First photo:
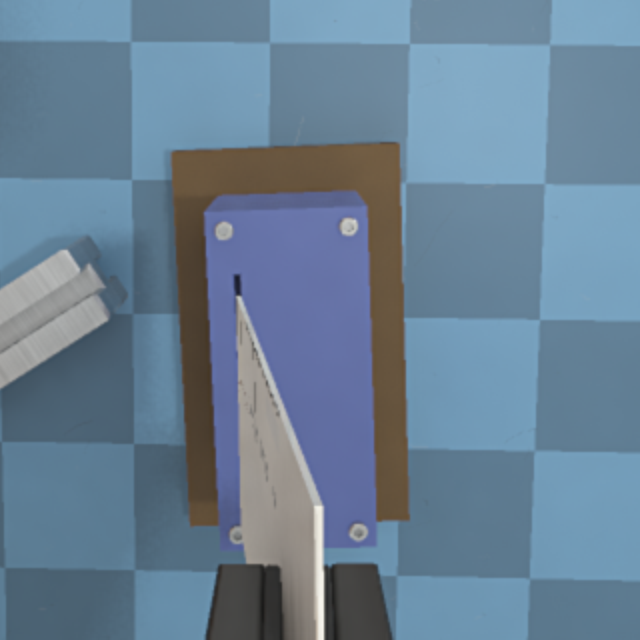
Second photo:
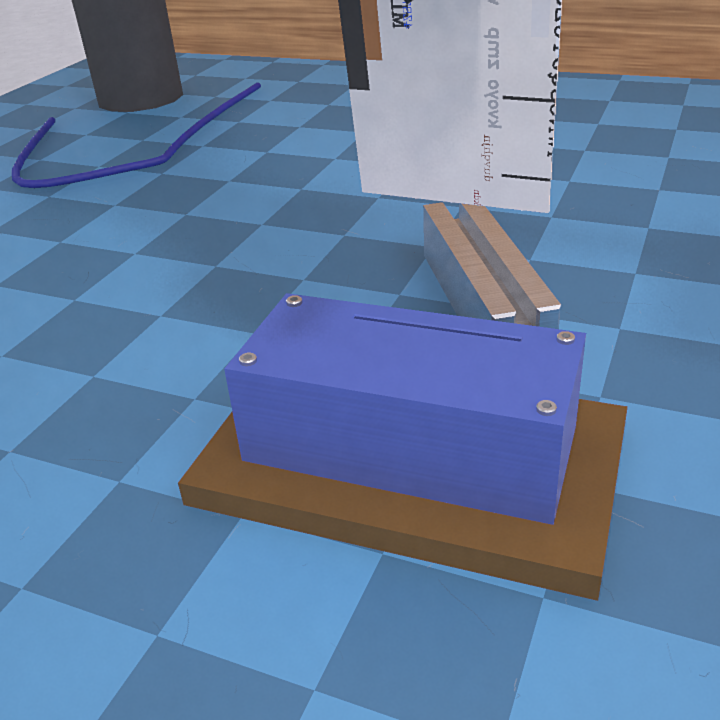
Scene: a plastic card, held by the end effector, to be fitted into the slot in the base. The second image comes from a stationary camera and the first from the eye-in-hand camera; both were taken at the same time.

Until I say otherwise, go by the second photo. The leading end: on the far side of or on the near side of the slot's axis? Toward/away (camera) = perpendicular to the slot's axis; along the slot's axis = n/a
near side

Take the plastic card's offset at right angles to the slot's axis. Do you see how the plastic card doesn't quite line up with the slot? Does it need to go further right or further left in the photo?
It needs to go further left.

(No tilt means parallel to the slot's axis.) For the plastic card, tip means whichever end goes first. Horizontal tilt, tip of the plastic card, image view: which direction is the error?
Right

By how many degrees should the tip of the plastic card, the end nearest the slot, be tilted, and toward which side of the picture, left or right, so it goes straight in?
2° to the left

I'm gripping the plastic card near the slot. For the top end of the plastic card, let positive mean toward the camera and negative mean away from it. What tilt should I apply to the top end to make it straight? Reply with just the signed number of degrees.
-10
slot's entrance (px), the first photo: (240, 367)
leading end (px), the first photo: (240, 413)
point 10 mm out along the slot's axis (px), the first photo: (237, 381)
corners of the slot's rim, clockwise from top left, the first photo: (233, 277), (239, 277), (247, 456), (241, 456)
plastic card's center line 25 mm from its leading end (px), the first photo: (253, 468)
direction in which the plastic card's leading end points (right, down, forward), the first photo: [-0.15, -0.06, 0.99]
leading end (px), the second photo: (452, 201)
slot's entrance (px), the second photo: (434, 327)
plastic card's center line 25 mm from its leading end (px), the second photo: (449, 120)
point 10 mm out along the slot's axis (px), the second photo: (434, 300)
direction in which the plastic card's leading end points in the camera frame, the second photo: [0.11, 0.71, 0.70]
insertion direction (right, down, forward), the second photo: [0.06, 0.82, 0.57]
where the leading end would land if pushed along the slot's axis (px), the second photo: (452, 336)
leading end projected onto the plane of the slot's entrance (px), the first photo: (252, 345)
